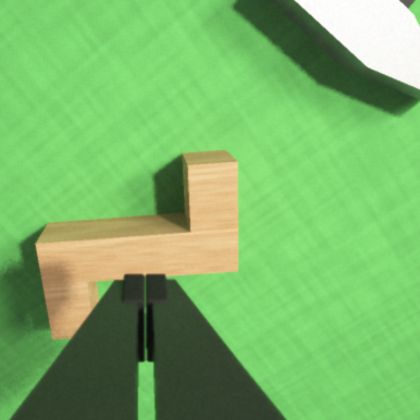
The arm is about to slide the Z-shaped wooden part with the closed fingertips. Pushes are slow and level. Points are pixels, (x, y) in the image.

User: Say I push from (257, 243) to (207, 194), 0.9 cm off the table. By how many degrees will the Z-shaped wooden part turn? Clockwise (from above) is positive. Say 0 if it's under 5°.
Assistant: -21
